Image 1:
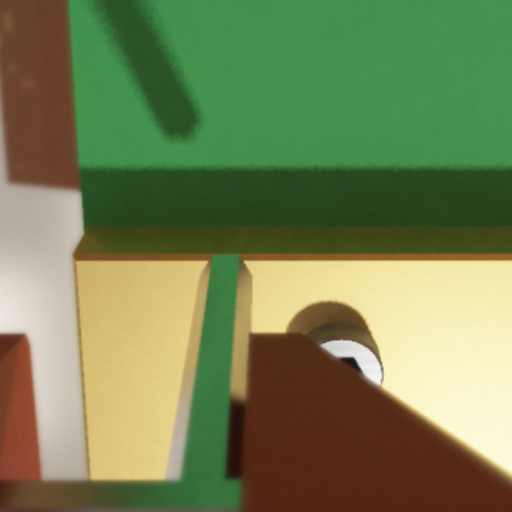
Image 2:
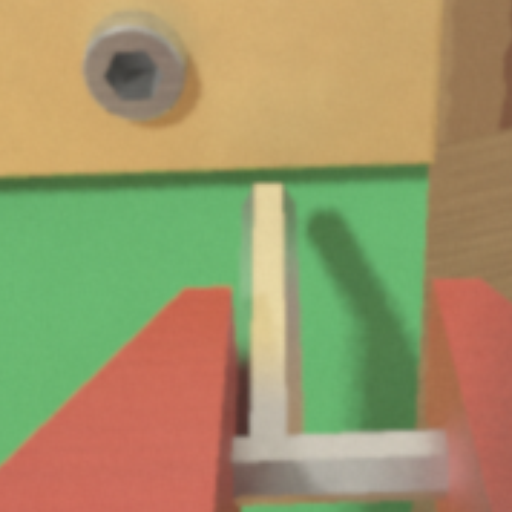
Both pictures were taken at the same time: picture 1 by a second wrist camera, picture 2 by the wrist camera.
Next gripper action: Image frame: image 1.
Move the held hex key 13.8 mm to the right and 16.4 mm further from the camera. Then slide it straight in.
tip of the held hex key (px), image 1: (226, 274)
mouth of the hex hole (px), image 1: (340, 377)
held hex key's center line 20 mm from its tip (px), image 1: (218, 352)
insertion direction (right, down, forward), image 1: [0.00, -0.29, 0.96]
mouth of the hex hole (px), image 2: (133, 76)
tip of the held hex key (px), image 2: (269, 203)
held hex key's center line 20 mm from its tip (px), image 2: (269, 301)
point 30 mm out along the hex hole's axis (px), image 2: (107, 219)
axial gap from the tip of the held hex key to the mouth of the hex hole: 2.5 mm
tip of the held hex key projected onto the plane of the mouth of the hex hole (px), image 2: (269, 192)
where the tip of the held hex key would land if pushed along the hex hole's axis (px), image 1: (227, 266)
